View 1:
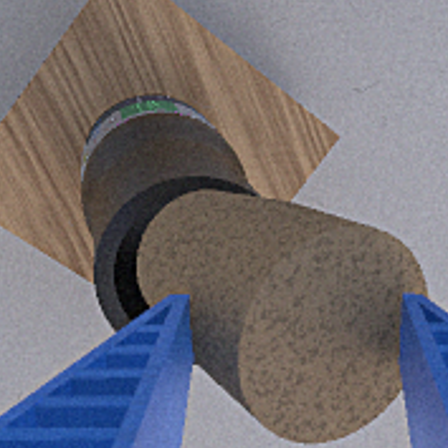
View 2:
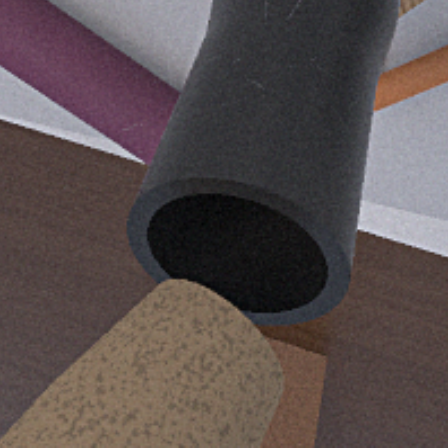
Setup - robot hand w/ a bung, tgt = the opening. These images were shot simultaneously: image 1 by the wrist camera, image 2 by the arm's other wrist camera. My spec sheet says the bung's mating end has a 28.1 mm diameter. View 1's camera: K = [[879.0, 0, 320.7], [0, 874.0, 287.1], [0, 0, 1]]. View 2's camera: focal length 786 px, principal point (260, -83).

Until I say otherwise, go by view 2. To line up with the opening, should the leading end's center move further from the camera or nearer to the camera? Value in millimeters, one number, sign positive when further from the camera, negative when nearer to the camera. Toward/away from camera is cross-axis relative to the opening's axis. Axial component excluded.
-6
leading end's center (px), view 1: (202, 259)
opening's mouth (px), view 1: (196, 273)
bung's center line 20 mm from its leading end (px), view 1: (265, 294)
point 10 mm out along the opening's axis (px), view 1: (203, 291)
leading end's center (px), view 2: (216, 341)
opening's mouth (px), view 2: (235, 256)
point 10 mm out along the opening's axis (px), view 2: (218, 318)
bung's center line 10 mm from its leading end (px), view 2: (174, 401)
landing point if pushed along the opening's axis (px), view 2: (233, 278)
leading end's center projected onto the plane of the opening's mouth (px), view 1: (195, 242)
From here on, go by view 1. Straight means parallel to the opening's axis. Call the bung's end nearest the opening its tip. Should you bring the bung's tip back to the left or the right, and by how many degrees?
The right, 18°
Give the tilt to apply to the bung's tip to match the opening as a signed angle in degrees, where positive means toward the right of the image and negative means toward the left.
+18°
